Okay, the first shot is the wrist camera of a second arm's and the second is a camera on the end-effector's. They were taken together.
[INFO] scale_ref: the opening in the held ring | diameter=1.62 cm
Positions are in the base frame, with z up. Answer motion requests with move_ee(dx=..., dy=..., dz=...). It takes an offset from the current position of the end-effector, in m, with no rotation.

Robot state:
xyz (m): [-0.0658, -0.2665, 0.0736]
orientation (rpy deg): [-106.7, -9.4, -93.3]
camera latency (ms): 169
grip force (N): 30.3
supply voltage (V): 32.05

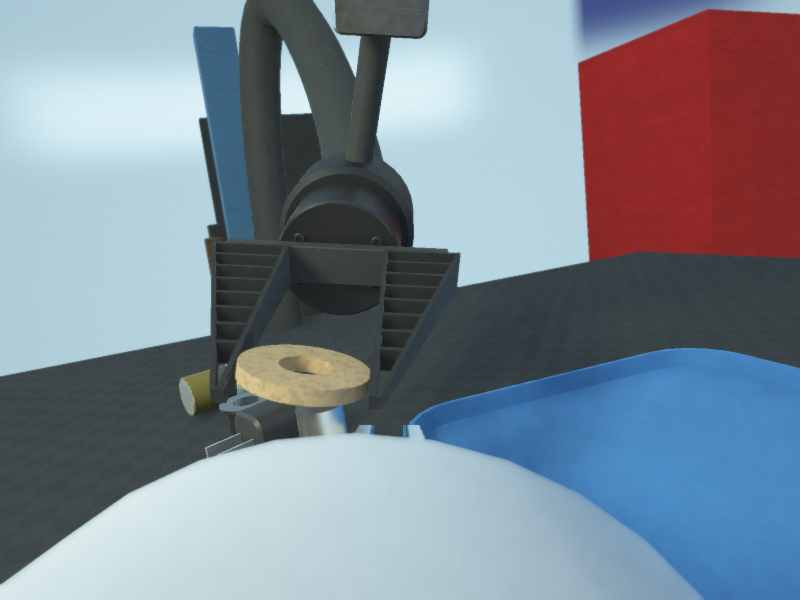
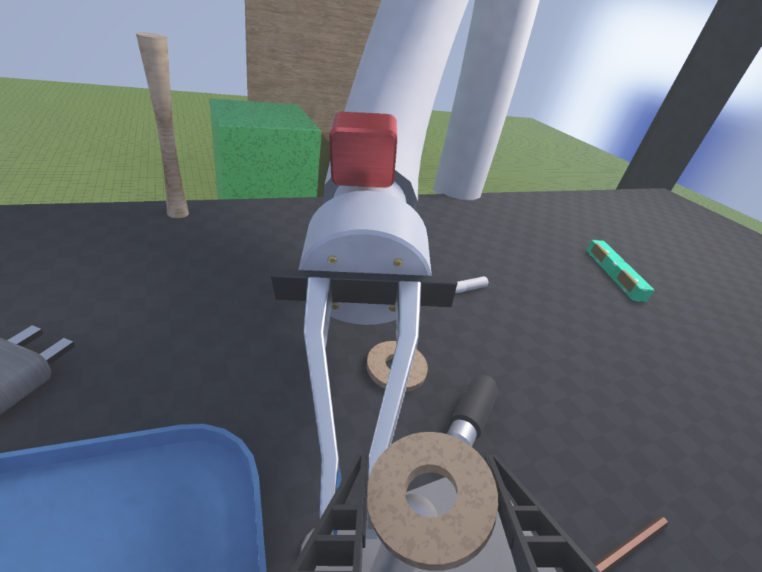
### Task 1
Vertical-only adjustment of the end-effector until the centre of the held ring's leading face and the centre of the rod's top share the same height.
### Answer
move_ee(dx=0.0000, dy=0.0000, dz=-0.0089)
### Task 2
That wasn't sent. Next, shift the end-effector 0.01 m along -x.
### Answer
move_ee(dx=-0.0100, dy=0.0000, dz=0.0000)
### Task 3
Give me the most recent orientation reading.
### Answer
[-106.7, -9.4, -93.3]
